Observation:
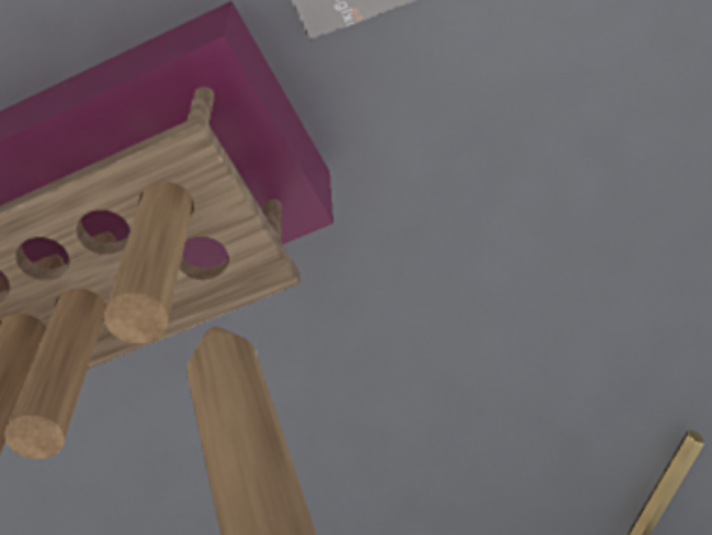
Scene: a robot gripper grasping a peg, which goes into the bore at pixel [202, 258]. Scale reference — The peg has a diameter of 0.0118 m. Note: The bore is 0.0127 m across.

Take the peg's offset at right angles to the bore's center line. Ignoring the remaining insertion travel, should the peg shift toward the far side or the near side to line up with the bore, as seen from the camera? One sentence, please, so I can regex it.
It should shift toward the far side.
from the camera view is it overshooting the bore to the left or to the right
to the right
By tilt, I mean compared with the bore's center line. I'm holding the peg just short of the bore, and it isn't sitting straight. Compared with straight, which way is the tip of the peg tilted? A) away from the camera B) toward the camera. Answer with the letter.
A
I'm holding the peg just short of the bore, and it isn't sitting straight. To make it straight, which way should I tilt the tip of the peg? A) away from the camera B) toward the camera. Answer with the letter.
B
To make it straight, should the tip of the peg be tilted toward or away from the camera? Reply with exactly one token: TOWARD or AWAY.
TOWARD
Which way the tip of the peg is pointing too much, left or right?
It points too much to the left.
